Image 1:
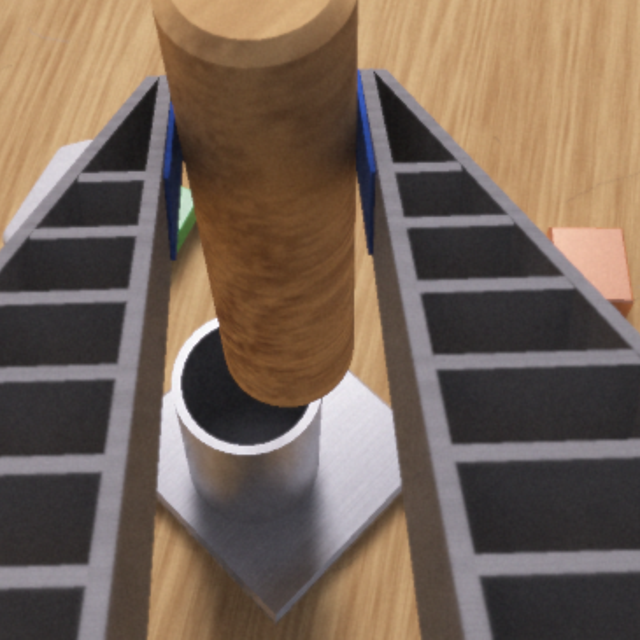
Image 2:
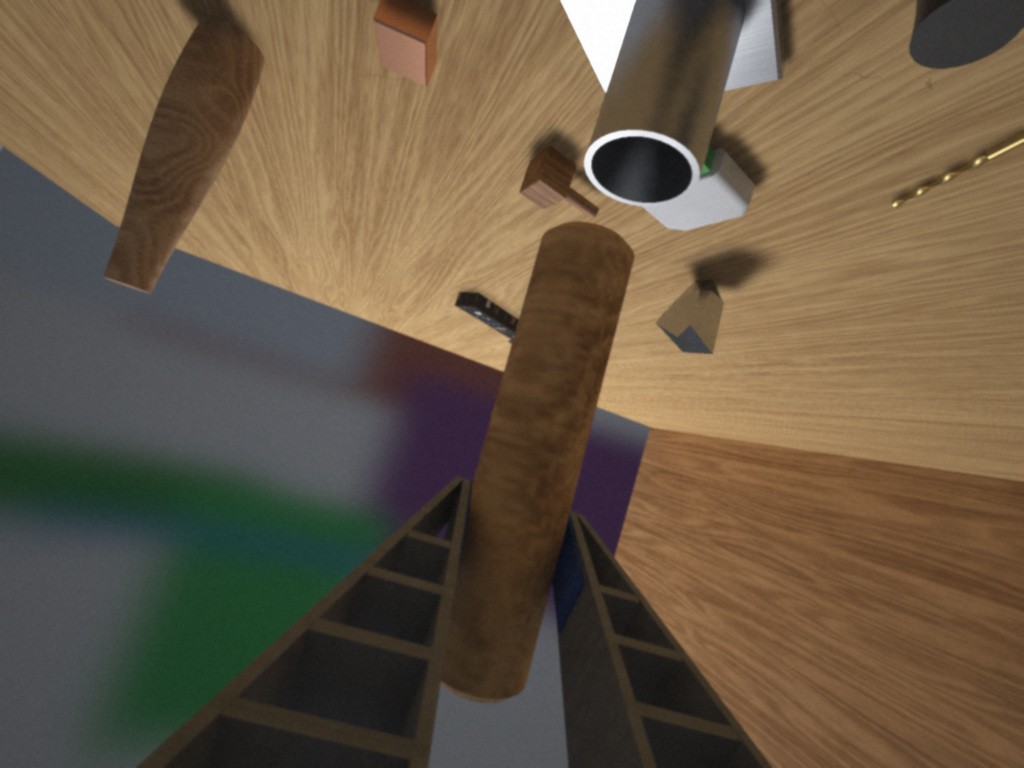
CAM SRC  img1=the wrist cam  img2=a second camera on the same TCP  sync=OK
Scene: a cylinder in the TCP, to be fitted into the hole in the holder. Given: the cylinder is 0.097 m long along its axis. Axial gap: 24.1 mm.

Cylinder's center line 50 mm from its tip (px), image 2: (533, 451)
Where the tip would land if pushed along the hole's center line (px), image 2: (617, 150)
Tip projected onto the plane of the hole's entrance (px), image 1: (289, 402)
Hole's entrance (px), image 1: (247, 380)
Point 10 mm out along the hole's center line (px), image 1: (245, 359)
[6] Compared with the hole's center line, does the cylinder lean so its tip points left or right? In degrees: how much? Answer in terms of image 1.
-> Right, 2°
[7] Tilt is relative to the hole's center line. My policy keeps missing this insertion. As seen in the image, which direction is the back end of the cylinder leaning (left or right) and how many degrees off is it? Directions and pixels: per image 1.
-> Left, 2 degrees
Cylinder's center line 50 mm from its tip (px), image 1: (274, 202)
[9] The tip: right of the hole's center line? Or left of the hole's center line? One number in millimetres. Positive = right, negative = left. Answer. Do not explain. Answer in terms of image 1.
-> 8
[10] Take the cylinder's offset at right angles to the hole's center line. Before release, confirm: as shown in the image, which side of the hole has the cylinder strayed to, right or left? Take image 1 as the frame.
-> Right
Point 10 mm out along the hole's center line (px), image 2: (628, 208)
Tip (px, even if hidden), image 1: (289, 349)
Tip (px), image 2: (589, 242)
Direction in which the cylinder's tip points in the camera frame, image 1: [0.06, 0.55, 0.83]
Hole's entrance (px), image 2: (639, 172)
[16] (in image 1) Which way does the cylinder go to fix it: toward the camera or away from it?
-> Away from the camera, 5 mm.
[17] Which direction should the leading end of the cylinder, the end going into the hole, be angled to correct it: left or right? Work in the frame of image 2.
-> right
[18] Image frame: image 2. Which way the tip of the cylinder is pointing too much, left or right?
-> It points too much to the left.
